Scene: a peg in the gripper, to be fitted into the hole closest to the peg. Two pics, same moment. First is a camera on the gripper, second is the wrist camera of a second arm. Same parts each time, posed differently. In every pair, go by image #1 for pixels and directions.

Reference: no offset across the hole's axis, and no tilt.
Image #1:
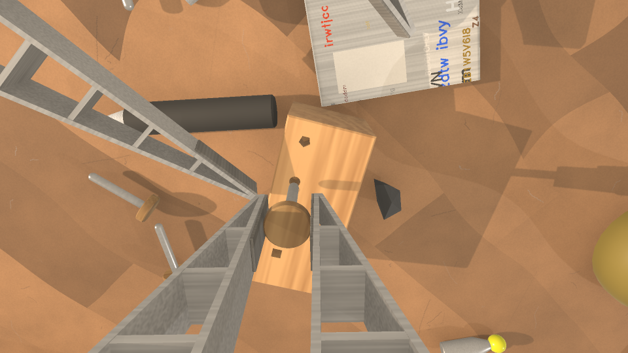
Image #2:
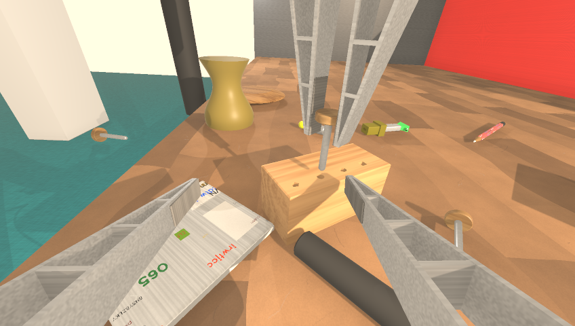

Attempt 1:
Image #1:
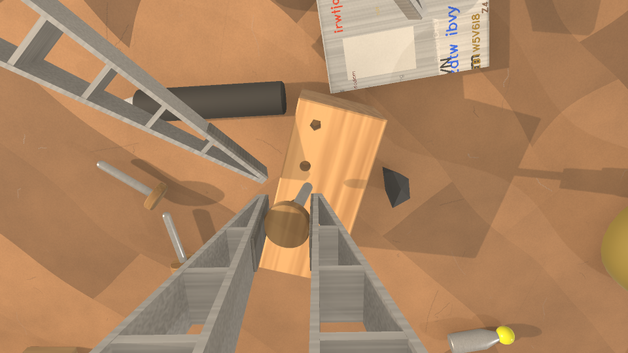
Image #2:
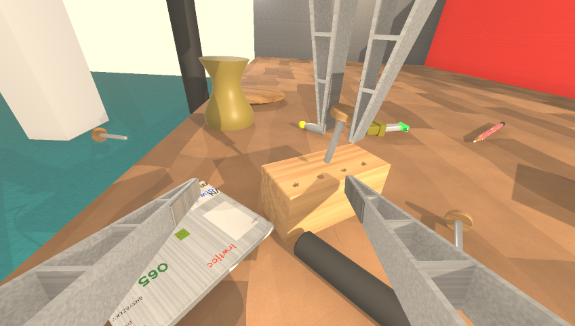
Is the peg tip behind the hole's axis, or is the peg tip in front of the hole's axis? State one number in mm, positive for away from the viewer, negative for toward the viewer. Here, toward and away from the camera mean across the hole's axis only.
6.2

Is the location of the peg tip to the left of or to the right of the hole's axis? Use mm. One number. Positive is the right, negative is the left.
2.1

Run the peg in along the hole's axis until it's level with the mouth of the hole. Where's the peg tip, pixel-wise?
(308, 179)

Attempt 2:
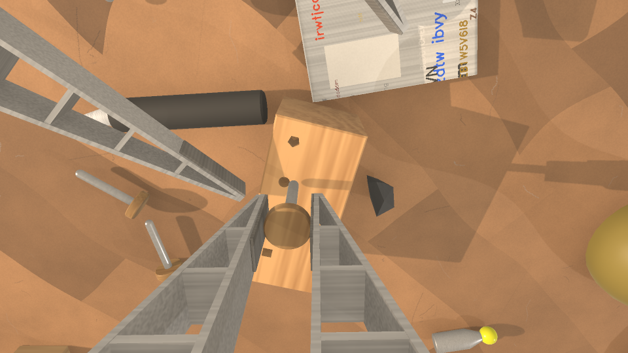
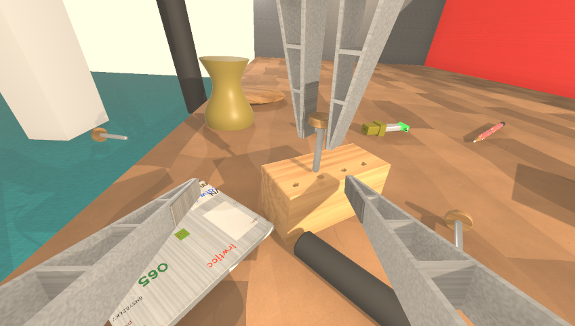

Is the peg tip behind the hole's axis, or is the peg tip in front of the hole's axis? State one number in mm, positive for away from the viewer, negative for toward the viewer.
-1.0

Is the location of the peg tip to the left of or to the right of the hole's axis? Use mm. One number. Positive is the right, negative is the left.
4.1

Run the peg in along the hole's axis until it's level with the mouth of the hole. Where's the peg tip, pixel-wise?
(294, 181)
